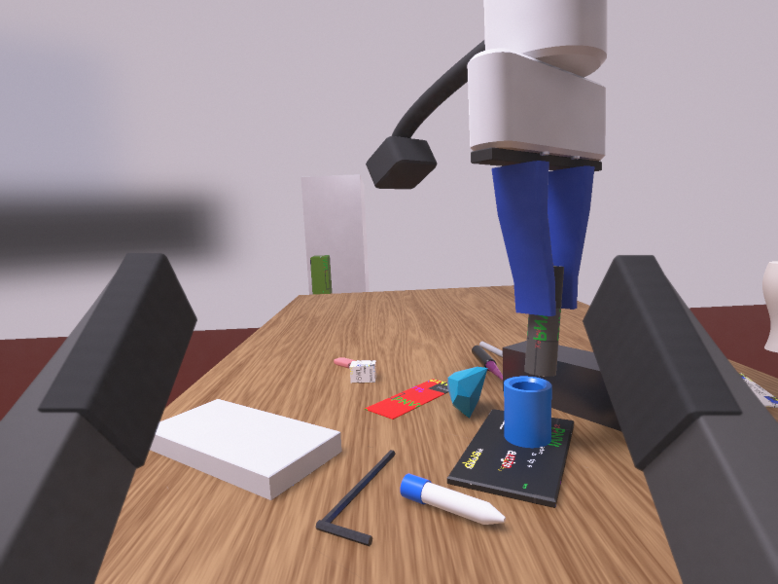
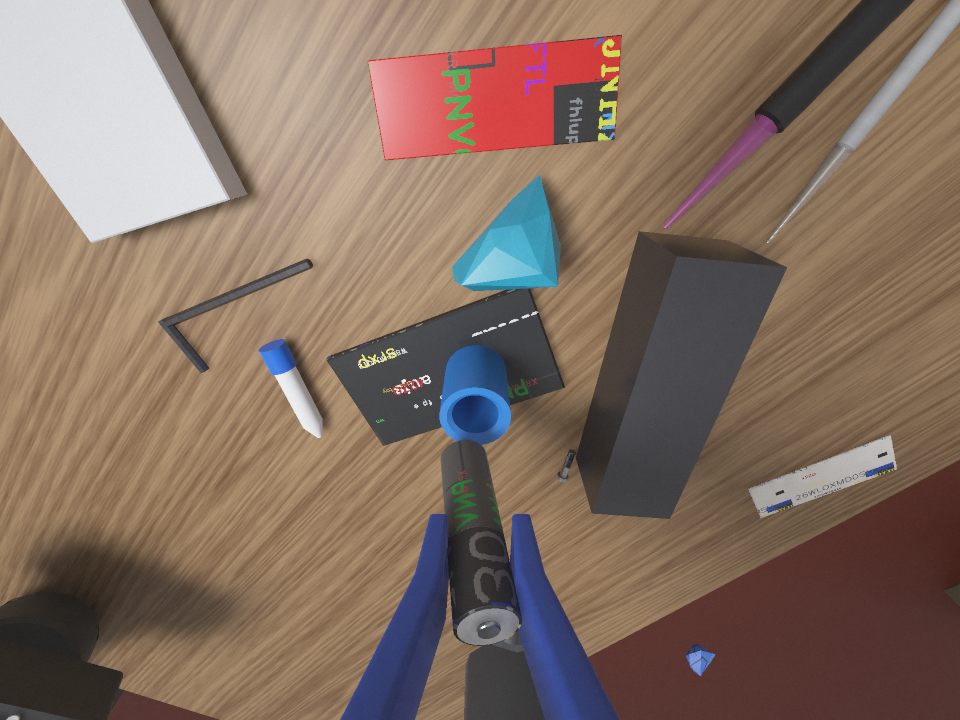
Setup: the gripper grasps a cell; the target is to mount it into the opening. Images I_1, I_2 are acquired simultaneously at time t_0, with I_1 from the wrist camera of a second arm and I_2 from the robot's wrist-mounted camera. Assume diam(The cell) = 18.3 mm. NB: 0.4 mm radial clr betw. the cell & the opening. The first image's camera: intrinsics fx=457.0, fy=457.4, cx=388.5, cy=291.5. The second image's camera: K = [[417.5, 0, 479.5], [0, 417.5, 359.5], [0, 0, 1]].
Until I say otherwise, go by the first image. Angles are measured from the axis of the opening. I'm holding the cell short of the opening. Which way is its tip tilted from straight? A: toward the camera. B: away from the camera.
A
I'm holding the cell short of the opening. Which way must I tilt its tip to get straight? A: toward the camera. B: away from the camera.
B
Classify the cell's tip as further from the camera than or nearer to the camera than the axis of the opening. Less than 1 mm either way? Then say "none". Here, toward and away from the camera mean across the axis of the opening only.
Nearer
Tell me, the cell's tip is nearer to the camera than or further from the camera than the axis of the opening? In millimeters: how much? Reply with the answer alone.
Nearer, 9.8 mm
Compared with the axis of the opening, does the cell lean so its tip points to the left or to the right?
Left
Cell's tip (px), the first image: (540, 373)
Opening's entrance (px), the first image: (527, 383)
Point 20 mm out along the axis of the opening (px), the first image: (527, 353)
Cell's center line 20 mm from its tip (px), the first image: (542, 340)
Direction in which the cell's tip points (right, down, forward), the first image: [-0.05, 1.00, 0.06]
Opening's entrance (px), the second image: (475, 417)
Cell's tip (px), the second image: (463, 457)
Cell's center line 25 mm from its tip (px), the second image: (470, 507)
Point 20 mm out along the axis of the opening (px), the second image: (474, 451)
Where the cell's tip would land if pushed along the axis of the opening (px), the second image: (464, 439)
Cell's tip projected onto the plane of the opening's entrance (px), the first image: (540, 390)
